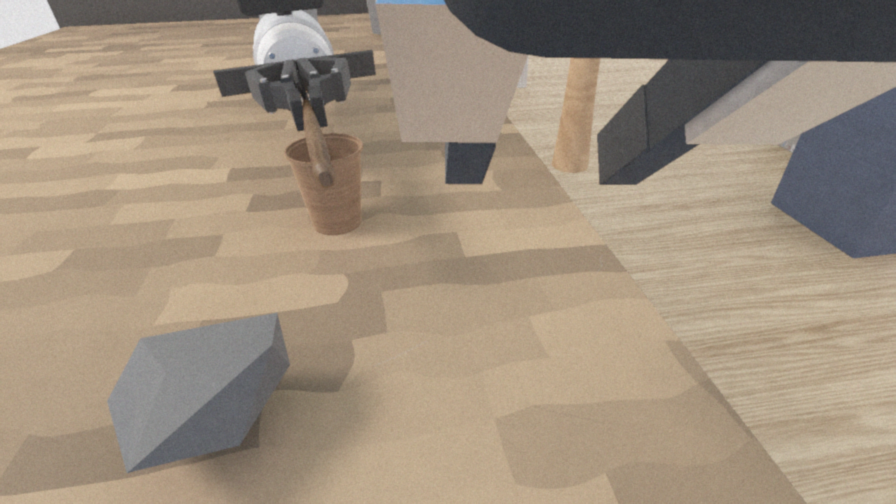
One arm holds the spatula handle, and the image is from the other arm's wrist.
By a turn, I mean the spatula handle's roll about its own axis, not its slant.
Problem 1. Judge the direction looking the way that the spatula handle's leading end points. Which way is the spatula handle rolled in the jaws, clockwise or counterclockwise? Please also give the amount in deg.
11 degrees clockwise
